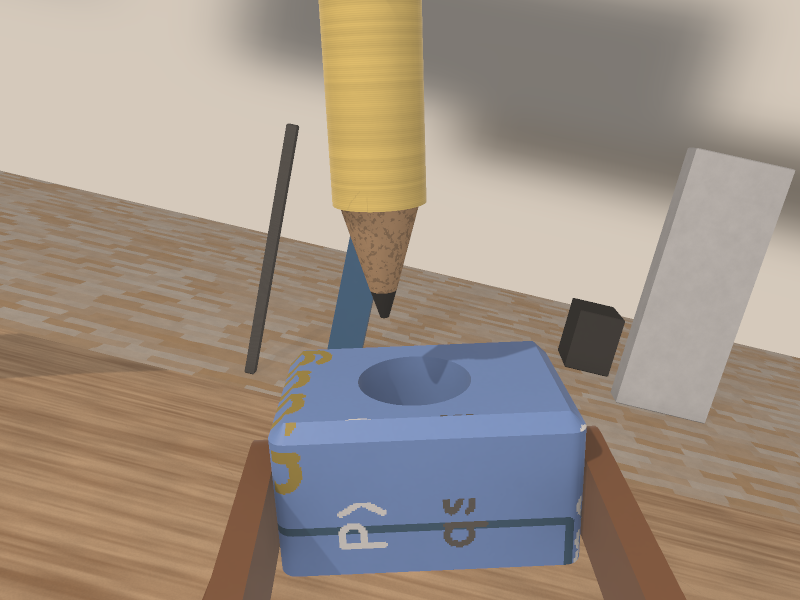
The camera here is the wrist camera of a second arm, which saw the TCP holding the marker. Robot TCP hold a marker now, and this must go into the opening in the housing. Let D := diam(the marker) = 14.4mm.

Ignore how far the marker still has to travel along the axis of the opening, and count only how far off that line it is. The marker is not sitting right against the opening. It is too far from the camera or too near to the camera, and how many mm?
Too far from the camera, by 3.4 mm.
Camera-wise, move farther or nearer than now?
Nearer
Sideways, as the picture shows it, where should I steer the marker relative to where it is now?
Further right
